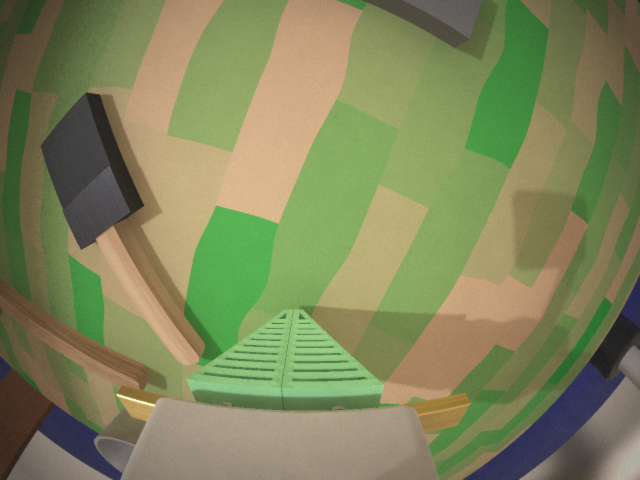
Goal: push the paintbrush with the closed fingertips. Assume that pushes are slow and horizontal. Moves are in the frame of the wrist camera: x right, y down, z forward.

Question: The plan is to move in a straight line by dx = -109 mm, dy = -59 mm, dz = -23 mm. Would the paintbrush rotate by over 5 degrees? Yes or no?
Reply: No
